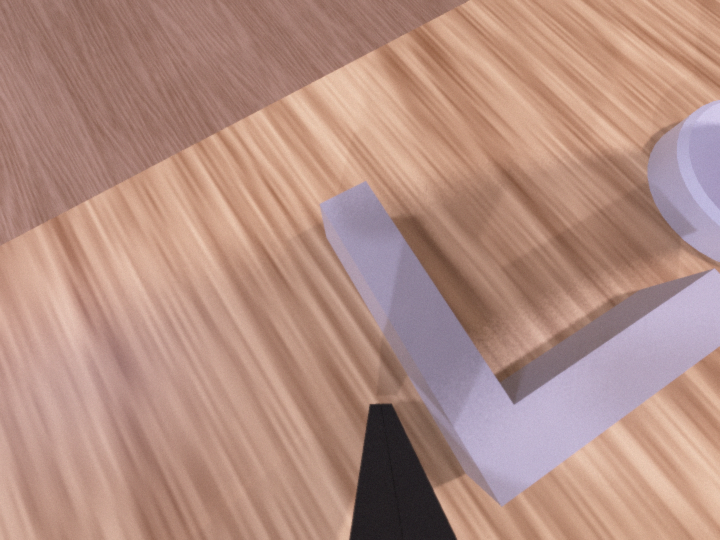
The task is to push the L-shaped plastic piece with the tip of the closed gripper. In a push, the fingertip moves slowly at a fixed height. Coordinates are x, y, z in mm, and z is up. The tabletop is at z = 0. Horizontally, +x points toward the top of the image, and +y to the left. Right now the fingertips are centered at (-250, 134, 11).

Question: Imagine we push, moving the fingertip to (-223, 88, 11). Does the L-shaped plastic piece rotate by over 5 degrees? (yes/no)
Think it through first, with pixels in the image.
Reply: The push goes from (380, 417) to (489, 348).
In the image, it goes mostly right.
The center of mass is at (500, 342). Projected to the push's height, it's at (493, 343).
The push's line passes through the center of mass.
Pushing right, through the center of mass, slides it with almost no turn.
Answer: no
